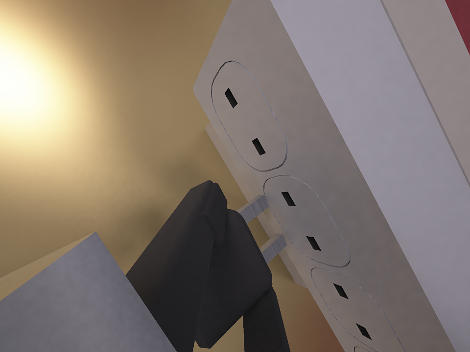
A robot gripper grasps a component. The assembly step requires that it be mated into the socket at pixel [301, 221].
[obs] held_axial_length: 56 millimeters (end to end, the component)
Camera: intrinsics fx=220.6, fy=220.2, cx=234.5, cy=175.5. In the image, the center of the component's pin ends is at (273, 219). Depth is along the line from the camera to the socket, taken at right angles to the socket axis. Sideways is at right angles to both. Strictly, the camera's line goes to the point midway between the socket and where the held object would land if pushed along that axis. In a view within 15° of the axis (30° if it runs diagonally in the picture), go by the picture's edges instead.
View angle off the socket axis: 60°
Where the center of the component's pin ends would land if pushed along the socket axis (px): (275, 217)

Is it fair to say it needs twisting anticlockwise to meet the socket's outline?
Yes

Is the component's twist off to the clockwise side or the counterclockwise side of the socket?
clockwise

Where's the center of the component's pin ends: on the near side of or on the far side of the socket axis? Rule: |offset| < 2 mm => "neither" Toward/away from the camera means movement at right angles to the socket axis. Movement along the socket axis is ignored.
Far side

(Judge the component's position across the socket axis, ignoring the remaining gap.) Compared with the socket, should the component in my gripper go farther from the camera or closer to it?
It should go closer to the camera.

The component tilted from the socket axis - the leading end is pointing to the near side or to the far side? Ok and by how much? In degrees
Far side, 3°

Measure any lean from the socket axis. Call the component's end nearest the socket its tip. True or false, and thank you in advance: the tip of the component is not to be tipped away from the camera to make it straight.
True
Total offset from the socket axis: 18 mm
